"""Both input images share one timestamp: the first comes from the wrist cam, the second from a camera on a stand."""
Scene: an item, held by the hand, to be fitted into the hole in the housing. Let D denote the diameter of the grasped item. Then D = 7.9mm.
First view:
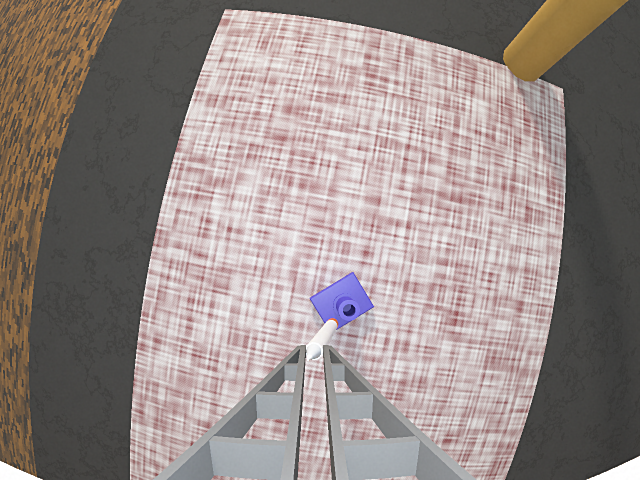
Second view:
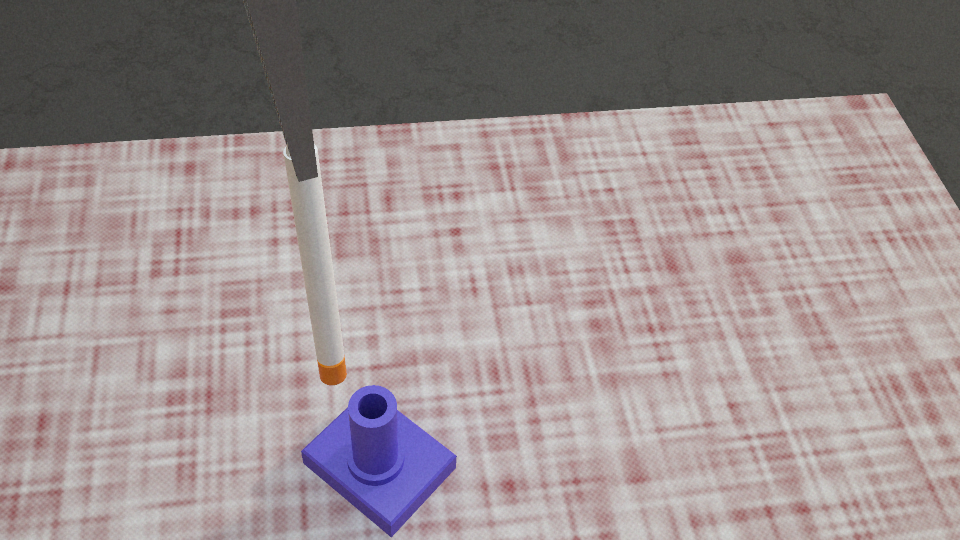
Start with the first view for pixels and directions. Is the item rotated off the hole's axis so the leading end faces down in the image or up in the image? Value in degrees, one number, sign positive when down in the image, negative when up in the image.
0

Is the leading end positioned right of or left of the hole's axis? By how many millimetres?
Left, 11.2 mm

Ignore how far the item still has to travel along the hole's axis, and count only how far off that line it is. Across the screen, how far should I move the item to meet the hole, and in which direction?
11.2 mm to the right

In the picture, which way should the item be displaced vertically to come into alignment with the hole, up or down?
Up

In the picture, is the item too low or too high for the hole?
It's too low in the picture.
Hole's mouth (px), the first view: (349, 310)
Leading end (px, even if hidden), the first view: (332, 323)
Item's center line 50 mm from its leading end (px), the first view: (323, 337)
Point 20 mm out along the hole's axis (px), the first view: (352, 314)
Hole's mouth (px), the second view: (372, 406)
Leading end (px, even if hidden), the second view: (333, 377)
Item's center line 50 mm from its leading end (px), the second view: (315, 252)
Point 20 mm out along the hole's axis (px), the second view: (370, 369)
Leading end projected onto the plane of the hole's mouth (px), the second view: (334, 382)
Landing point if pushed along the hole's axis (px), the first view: (332, 323)
